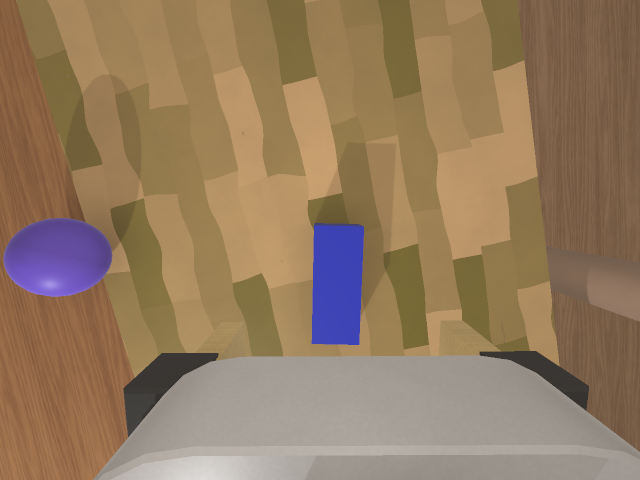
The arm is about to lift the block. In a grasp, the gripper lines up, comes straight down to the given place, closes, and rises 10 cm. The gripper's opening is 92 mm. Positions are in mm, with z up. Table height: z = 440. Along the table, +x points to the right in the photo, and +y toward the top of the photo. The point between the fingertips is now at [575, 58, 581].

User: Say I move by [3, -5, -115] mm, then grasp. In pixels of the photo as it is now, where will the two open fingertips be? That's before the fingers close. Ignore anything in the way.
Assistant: [283, 286] and [386, 285]

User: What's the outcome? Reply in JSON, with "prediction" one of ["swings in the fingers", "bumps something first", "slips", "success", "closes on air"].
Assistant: {"prediction": "success"}

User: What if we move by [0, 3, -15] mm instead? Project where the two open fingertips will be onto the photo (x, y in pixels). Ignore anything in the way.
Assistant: [253, 325] and [426, 324]

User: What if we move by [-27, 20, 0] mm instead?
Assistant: [185, 304] and [383, 303]

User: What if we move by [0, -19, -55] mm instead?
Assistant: [268, 331] and [402, 330]

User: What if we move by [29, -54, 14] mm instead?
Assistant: [304, 475] and [509, 474]

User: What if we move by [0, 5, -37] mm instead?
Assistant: [261, 306] and [413, 305]

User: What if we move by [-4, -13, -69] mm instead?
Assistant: [266, 314] and [392, 314]

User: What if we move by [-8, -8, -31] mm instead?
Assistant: [246, 332] and [402, 331]
